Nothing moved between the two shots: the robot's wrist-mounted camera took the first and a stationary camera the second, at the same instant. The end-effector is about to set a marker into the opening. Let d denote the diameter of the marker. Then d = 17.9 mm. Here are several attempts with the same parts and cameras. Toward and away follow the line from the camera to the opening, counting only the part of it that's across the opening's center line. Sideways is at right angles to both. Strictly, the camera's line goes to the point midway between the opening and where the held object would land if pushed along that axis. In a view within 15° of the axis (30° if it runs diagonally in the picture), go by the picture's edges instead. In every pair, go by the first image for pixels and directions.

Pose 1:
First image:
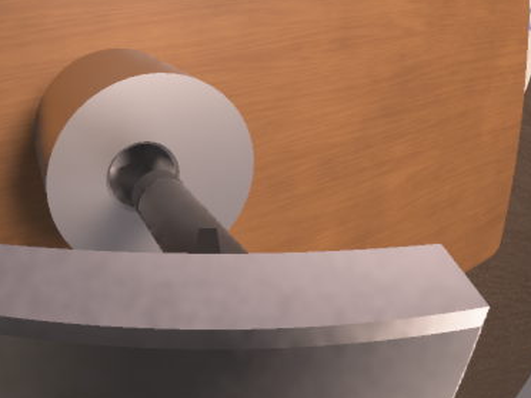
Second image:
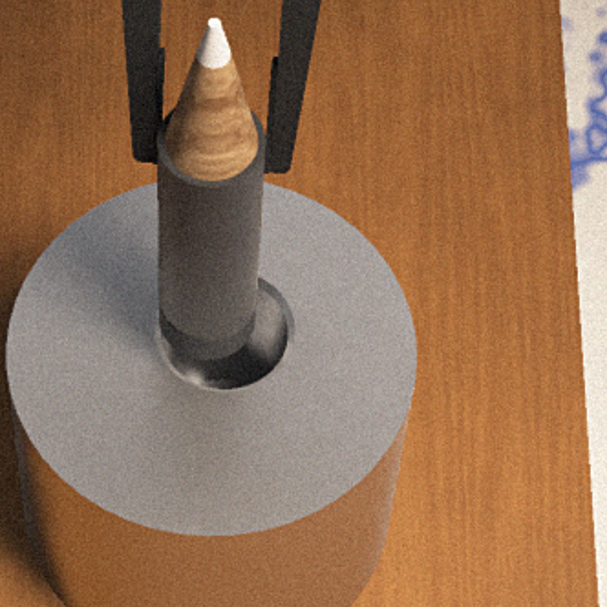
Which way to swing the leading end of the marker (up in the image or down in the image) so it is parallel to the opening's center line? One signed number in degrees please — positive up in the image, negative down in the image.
0
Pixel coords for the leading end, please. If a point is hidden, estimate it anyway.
(156, 193)
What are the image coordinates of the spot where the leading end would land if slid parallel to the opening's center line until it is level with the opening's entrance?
(150, 185)

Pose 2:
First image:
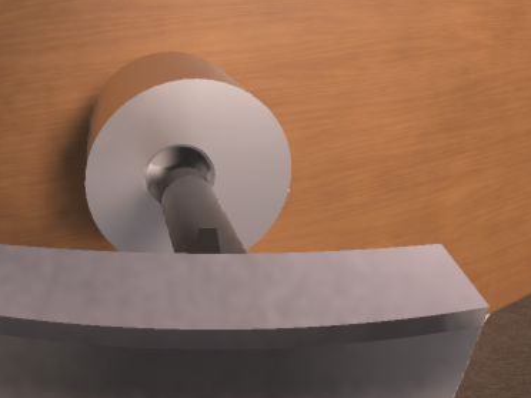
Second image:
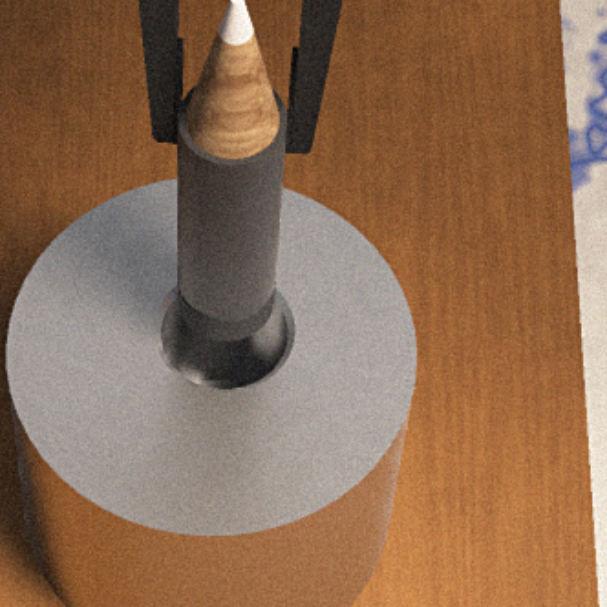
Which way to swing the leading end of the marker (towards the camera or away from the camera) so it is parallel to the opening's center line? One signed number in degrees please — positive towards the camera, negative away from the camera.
0
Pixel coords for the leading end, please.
(183, 190)
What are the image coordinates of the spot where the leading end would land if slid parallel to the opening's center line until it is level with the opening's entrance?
(179, 178)

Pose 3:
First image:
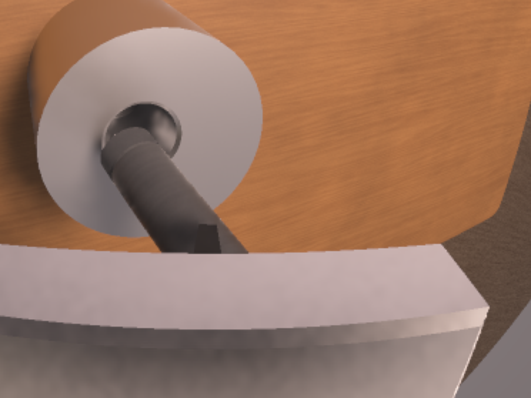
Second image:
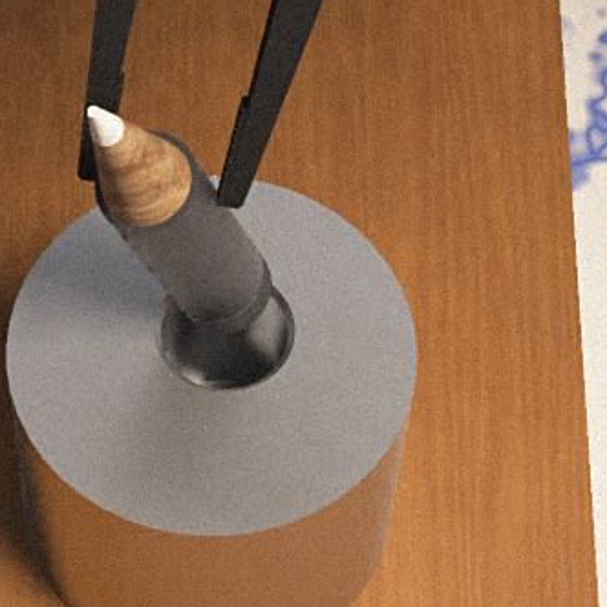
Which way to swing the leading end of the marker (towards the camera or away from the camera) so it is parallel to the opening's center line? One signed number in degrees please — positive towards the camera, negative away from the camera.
-18
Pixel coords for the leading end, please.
(125, 148)
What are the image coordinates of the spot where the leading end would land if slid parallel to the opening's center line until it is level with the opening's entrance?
(122, 142)
